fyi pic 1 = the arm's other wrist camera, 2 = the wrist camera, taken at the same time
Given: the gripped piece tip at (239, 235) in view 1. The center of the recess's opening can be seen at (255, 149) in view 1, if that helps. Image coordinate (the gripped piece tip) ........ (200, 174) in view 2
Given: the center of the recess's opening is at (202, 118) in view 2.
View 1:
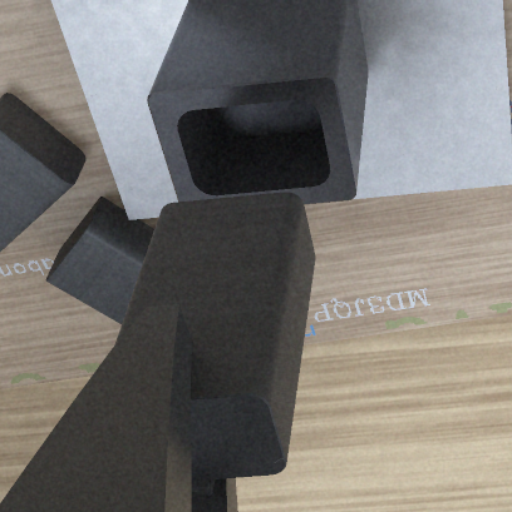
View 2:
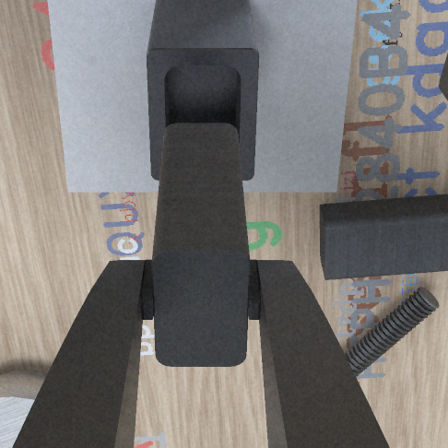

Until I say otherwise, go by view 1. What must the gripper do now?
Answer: It's lined up and straight, so guide it straight in.
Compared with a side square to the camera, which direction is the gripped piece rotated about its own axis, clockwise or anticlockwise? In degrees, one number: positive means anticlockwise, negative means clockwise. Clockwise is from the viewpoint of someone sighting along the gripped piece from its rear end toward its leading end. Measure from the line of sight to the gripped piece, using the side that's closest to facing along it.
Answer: 24
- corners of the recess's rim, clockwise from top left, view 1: (172, 112), (316, 97), (333, 184), (197, 197)
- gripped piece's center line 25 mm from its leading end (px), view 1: (220, 314)
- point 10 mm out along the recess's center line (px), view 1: (249, 173)
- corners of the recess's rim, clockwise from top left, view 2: (163, 65), (241, 65), (238, 167), (166, 167)
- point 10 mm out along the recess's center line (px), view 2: (202, 132)
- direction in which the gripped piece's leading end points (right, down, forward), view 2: [0.00, -0.55, 0.83]
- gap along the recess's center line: 33.0 mm
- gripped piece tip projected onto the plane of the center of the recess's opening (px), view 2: (200, 121)
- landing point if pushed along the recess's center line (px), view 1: (259, 151)
